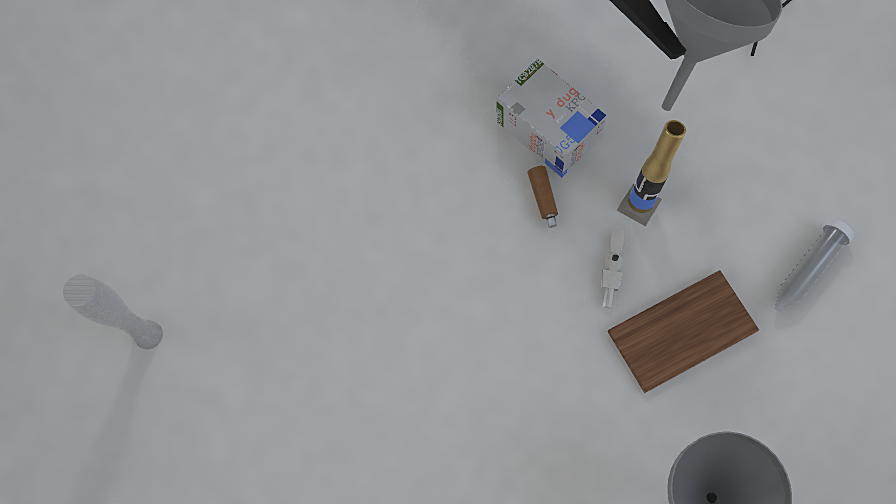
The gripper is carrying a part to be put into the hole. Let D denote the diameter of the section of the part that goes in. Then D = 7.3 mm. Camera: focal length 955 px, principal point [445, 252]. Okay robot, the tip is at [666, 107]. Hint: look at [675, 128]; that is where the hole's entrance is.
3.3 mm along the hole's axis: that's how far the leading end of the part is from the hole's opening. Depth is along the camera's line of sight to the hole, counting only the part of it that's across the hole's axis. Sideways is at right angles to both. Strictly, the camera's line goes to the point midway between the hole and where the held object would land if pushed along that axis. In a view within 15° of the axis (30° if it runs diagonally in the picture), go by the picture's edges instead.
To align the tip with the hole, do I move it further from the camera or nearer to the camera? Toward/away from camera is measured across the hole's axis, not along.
nearer
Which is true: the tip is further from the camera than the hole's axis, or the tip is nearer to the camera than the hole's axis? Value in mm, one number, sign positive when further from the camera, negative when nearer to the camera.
8.8
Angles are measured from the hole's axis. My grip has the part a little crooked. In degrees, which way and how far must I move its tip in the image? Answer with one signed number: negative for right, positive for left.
-2°
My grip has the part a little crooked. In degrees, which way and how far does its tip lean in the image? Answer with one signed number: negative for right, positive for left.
2°
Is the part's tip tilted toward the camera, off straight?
Yes.
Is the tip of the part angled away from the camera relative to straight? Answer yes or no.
no
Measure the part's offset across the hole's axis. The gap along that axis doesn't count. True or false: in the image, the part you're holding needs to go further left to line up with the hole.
False
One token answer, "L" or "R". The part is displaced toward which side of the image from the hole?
L
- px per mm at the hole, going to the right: 1.8
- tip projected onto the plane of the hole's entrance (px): [664, 111]
